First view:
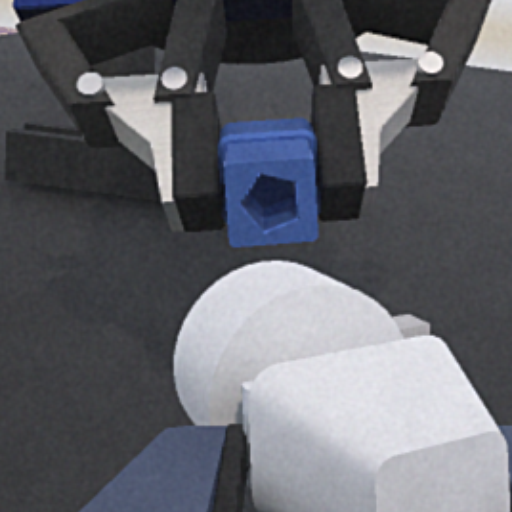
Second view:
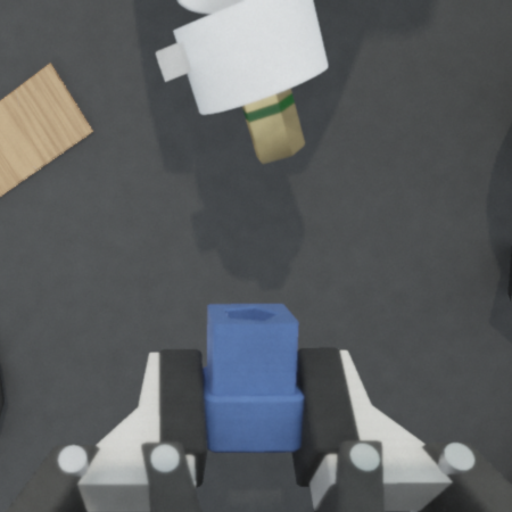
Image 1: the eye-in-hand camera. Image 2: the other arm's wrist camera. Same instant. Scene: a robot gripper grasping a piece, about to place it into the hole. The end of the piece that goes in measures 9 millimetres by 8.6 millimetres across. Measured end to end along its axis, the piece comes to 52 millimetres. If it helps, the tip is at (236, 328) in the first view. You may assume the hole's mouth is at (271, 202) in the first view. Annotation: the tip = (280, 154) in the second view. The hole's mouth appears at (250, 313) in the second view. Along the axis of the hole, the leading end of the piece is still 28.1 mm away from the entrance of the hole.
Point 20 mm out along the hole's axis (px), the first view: (275, 248)
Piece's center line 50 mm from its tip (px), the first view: (434, 486)
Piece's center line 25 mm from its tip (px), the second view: (240, 11)
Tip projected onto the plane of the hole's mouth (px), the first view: (239, 249)
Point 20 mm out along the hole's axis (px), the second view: (253, 202)
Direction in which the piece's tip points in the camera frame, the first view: [-0.41, 0.03, 0.91]
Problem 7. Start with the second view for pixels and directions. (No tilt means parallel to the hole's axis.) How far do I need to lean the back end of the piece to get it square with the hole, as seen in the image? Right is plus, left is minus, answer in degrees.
17°
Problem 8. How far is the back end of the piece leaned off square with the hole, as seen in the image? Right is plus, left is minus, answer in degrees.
-17°
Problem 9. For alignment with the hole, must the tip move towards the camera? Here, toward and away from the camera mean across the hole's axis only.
Yes
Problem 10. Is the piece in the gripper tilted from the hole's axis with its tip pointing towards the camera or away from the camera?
Away
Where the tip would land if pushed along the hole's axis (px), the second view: (274, 302)
